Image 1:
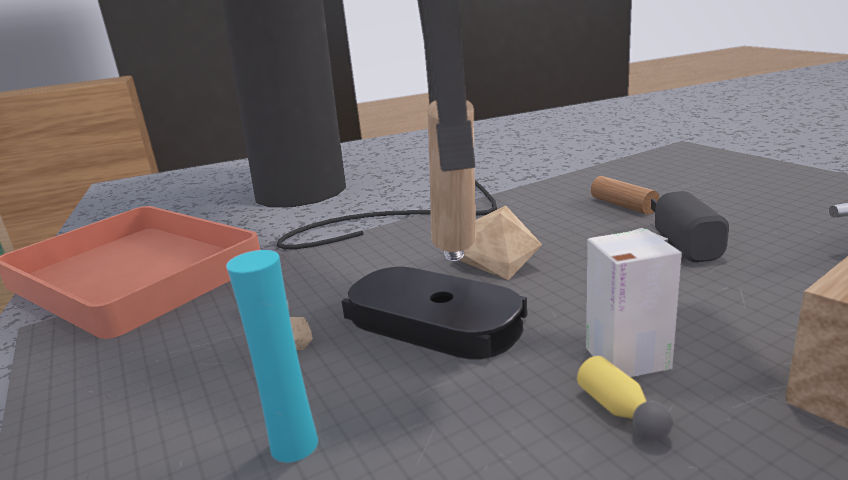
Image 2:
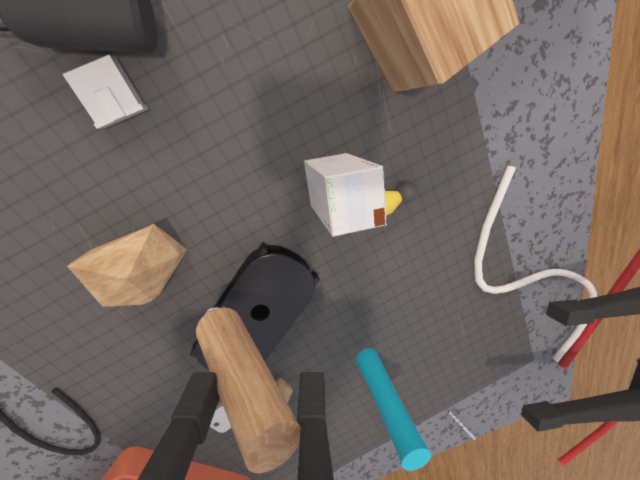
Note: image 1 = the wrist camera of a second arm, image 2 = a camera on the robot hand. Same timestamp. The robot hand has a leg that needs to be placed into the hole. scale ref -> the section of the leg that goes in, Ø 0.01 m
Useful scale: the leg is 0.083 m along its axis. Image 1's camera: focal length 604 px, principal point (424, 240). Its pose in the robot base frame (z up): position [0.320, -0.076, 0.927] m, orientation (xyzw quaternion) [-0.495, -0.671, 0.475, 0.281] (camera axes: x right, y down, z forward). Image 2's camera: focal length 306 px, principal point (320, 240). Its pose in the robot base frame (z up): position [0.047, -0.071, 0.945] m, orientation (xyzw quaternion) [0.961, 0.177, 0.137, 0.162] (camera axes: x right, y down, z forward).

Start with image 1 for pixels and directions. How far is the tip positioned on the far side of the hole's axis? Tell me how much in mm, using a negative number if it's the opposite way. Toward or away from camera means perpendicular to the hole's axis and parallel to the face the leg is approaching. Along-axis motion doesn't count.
24.2
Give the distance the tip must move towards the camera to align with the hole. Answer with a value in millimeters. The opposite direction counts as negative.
24.2
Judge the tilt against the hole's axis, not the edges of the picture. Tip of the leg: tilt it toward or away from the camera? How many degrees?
Toward, 19°
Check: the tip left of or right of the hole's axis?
right
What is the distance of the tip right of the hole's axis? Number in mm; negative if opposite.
7.8
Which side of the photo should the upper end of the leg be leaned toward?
The left.
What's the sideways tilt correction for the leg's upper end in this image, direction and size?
Left, 2°
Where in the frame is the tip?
(454, 255)
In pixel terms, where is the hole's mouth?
(441, 297)
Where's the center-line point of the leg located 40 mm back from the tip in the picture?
(452, 191)
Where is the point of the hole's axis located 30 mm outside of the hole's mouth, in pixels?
(436, 238)
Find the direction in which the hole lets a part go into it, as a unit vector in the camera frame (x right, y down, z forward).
[0.09, 0.92, 0.39]
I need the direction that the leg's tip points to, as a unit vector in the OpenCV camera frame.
[0.05, 0.74, 0.67]
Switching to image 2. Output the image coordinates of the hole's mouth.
(260, 312)
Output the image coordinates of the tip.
(213, 315)
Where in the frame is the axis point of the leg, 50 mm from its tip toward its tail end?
(242, 377)
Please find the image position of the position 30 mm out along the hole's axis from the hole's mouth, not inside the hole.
(261, 347)
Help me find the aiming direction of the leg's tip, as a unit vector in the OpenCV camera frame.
[-0.51, -0.30, 0.81]
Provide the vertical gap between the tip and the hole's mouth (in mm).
10.2 mm
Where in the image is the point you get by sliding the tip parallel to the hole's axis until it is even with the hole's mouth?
(215, 304)
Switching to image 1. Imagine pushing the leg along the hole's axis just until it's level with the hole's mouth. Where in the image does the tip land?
(455, 273)
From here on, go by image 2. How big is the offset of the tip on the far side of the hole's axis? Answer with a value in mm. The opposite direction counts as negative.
-5.1
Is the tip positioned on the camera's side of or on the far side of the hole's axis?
camera's side
